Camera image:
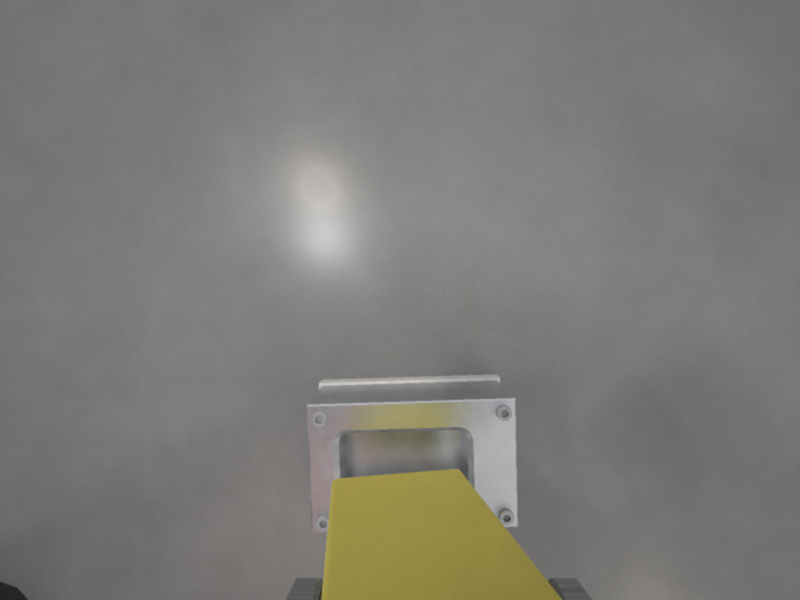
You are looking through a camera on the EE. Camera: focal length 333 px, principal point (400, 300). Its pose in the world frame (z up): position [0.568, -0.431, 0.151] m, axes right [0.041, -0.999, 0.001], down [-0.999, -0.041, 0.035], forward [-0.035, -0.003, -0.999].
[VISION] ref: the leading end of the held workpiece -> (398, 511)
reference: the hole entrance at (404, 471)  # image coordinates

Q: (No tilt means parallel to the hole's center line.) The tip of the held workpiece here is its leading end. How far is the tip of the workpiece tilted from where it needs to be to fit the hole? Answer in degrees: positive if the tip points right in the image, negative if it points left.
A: -9°

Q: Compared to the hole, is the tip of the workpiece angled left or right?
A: Left.

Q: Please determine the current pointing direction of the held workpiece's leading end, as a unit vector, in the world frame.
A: [-0.12, 0.15, -0.98]

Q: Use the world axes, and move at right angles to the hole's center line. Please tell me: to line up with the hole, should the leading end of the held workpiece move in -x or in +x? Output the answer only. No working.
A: +x

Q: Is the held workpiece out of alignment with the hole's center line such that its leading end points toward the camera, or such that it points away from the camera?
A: away

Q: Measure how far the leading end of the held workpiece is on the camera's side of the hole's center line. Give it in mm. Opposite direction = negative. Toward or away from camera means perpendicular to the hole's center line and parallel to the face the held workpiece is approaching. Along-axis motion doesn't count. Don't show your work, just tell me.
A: -7

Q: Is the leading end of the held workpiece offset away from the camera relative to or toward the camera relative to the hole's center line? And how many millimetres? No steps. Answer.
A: away, 7 mm

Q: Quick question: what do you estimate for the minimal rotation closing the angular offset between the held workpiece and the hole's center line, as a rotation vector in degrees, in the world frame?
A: [-9, -7, 0]

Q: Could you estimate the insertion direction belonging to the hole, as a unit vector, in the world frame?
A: [0.00, 0.00, -1.00]

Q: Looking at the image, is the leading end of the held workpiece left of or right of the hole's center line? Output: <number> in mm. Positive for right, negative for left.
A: -2

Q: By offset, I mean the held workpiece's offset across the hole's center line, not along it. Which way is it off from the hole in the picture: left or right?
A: Left

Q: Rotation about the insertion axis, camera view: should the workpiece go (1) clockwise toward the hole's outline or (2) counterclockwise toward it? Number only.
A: 2

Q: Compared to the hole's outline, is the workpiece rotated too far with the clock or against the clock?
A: with
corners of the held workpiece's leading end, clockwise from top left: (331, 478), (460, 468), (462, 541), (331, 557)
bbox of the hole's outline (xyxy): [337, 431, 470, 511]
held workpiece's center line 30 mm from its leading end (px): (415, 568)
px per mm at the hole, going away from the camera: 2.4
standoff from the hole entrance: 14 mm
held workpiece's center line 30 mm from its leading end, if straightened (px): (398, 581)
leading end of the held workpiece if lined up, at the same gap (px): (404, 492)
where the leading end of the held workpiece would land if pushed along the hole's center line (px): (398, 488)
